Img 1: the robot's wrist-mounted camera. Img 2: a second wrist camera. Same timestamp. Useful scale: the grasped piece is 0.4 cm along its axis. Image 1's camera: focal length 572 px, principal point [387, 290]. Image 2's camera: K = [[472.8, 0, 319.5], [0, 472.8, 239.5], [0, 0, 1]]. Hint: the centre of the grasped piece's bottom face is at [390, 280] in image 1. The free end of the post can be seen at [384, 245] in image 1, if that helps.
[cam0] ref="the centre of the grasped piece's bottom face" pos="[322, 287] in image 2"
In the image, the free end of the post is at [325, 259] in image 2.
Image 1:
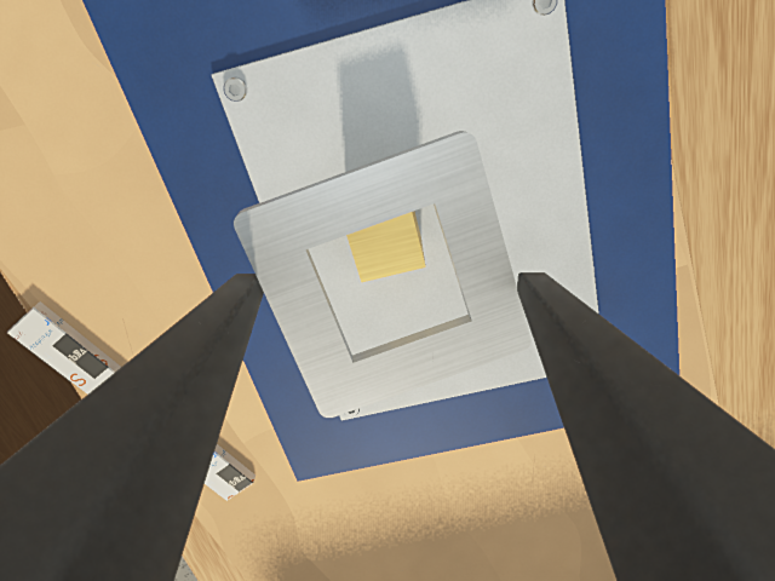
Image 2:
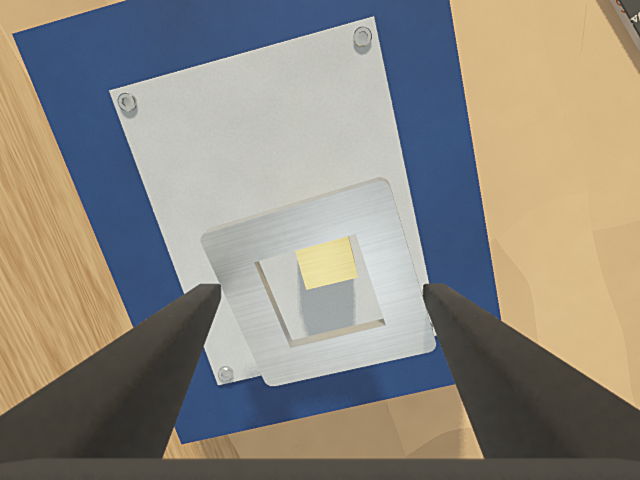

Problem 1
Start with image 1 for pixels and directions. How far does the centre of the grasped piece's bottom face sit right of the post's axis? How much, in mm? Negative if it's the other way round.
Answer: 1.3
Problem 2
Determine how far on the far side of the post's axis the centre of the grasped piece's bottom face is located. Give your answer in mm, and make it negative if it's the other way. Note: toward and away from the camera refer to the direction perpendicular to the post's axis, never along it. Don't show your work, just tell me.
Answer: -0.7
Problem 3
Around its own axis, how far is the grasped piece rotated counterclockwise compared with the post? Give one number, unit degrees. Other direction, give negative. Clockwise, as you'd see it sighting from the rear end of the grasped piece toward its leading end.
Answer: 4
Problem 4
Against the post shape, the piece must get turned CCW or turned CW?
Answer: CW
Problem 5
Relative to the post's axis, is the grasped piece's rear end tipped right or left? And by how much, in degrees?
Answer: right, 5°
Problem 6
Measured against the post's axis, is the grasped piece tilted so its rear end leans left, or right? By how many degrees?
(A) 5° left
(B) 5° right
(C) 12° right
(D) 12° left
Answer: B
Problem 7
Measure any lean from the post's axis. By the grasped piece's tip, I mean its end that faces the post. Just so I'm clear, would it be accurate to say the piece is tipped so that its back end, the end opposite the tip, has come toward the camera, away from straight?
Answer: Yes
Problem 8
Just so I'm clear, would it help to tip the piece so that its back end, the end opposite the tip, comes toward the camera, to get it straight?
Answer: No
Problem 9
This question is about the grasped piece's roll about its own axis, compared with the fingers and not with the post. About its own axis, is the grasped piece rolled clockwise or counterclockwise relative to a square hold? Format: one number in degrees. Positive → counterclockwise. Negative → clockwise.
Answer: 19
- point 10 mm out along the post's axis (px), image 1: [384, 259]
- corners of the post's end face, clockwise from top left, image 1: [342, 222], [410, 205], [425, 267], [361, 282]
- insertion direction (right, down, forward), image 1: [0.00, -0.45, 0.89]
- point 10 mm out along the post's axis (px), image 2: [325, 268]
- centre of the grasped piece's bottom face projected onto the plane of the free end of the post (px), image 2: [321, 260]
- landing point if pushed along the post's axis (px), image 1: [389, 242]
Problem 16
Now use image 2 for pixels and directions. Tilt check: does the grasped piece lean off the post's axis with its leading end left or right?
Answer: right
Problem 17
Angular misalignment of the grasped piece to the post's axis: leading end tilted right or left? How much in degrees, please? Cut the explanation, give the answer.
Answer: right, 5°
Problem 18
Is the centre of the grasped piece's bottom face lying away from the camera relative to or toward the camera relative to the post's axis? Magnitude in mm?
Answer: away, 0.6 mm
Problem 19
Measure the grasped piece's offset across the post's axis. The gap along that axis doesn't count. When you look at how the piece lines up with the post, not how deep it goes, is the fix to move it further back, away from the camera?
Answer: No
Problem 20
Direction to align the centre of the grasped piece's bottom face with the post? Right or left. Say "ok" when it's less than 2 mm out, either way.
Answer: ok
